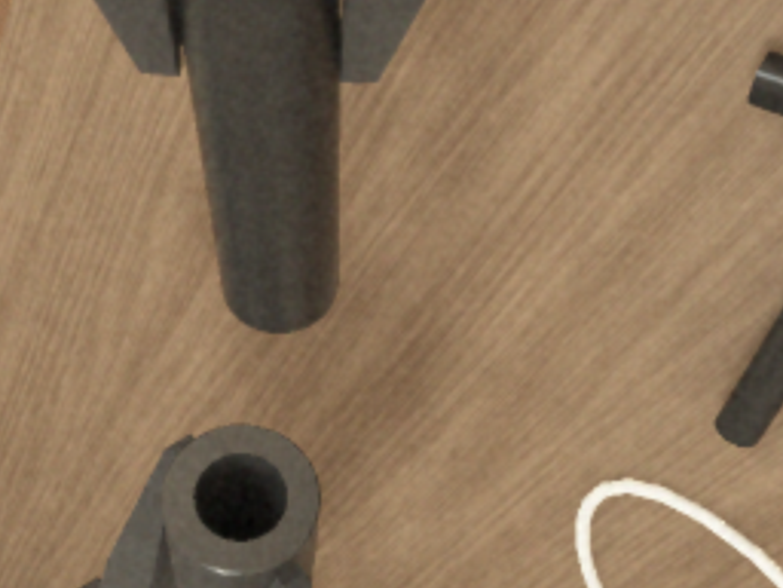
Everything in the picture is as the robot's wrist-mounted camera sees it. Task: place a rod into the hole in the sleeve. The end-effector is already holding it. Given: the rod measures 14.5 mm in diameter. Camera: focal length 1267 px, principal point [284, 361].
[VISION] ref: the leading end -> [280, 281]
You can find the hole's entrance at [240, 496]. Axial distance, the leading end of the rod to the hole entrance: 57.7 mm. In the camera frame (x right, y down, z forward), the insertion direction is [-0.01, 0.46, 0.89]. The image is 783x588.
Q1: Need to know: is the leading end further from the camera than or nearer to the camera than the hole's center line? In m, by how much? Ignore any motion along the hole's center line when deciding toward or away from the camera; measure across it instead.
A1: 0.006 m further
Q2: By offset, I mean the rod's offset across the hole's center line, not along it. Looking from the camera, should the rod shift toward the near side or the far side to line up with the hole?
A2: Near side
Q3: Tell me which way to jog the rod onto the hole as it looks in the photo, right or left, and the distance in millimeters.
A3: Left, 6 millimeters
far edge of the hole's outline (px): [240, 453]
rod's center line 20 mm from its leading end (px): [273, 189]
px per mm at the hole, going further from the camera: 5.8
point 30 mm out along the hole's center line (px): [236, 418]
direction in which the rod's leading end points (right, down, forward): [0.04, 0.45, 0.89]
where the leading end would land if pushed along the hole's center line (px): [277, 463]
